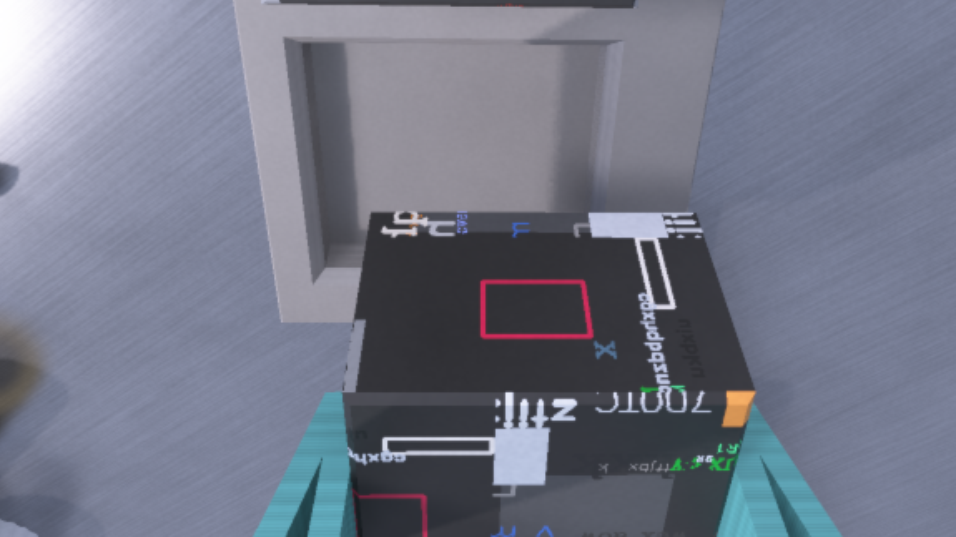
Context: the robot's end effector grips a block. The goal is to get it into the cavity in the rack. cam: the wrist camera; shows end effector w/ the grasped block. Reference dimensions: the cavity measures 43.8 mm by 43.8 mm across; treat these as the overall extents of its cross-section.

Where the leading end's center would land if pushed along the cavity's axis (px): [520, 225]

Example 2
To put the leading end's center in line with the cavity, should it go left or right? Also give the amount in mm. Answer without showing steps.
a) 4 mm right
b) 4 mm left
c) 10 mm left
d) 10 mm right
c

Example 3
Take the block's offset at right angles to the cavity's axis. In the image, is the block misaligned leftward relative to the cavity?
No
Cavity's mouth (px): [454, 173]
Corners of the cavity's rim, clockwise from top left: [298, 49], [608, 52], [585, 277], [323, 276]

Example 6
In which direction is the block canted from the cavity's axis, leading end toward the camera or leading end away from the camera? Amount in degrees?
0°
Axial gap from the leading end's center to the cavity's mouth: 20 mm
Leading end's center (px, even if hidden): [527, 321]

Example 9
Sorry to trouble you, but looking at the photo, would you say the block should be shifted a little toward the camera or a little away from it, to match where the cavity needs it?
toward

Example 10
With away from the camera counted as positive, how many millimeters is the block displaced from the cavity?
11 mm
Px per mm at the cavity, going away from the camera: 5.1

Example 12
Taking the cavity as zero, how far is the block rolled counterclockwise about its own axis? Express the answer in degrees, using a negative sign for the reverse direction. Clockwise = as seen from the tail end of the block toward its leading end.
0
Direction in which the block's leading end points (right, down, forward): [-0.02, -0.51, 0.86]
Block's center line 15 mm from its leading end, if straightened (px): [533, 414]

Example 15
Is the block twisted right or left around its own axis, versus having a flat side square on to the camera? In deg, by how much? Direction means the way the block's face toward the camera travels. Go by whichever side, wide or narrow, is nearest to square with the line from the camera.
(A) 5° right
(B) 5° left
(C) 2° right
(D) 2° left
A
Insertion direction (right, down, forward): [-0.02, -0.51, 0.86]
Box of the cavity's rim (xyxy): [298, 49, 608, 277]
